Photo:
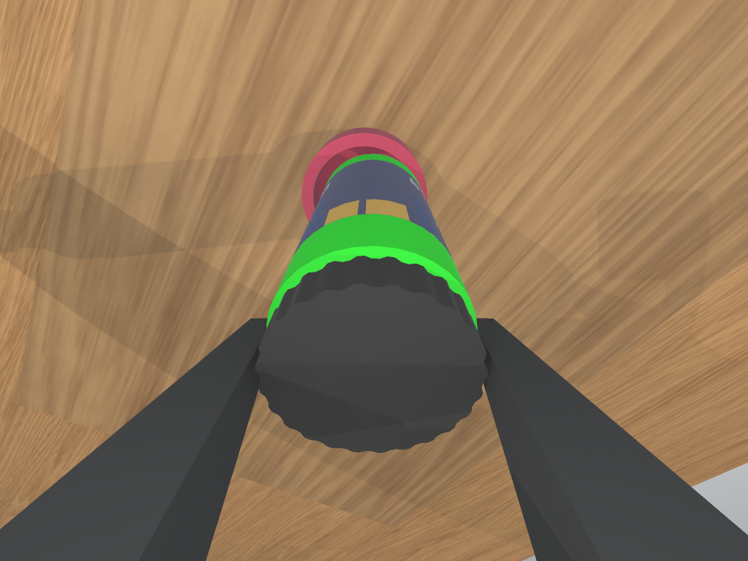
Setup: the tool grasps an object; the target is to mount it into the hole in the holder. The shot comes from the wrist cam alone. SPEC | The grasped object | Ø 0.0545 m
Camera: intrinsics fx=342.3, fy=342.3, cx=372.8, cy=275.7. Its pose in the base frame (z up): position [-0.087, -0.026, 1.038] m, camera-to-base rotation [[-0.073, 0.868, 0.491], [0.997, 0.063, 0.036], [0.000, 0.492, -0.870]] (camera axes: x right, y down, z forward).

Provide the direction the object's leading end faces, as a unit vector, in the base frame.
[0.00, 0.00, -1.00]
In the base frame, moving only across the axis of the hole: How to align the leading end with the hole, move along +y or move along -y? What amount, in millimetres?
5 mm -y
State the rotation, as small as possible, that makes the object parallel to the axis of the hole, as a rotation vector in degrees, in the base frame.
[0, 0, 0]
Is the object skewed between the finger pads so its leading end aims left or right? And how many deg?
0.0°
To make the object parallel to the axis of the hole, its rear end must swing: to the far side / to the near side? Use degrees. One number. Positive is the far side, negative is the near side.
0.0
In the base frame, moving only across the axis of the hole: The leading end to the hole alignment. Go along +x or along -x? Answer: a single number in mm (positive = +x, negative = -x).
0
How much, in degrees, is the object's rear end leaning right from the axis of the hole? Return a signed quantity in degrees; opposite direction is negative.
0.0
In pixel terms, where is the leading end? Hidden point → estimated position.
(372, 204)
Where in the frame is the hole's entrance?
(364, 200)
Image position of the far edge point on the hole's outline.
(363, 246)
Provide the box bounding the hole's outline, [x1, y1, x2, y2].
[313, 146, 415, 246]
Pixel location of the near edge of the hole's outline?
(366, 146)
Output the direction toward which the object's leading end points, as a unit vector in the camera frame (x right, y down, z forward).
[0.00, -0.49, 0.87]
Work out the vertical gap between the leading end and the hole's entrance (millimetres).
5
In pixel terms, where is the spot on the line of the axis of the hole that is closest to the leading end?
(364, 203)
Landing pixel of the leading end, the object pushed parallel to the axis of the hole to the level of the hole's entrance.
(372, 201)
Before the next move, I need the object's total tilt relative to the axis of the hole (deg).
0.0
